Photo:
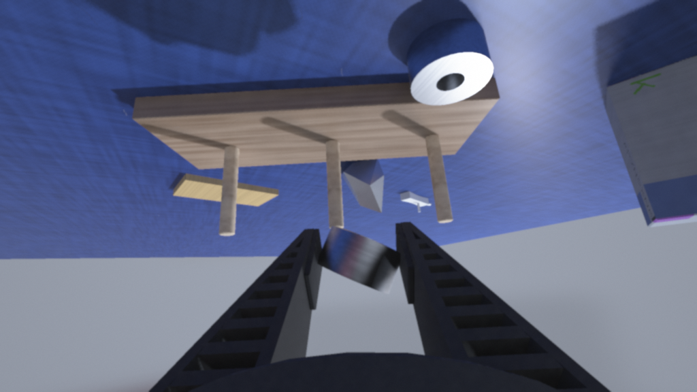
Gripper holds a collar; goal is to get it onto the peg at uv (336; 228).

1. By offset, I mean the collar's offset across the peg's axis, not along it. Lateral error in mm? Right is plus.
12.8 mm
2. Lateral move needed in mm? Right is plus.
-12.8 mm
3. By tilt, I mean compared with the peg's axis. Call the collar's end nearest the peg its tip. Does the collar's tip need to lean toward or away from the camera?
It needs to lean away from the camera.
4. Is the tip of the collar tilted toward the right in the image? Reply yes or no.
yes
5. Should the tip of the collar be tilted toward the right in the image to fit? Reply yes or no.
no
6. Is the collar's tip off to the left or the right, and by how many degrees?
The right, 25.9°
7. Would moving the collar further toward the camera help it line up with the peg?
No
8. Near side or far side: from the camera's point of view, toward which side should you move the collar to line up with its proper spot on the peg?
Far side
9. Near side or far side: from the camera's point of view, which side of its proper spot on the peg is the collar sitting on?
Near side
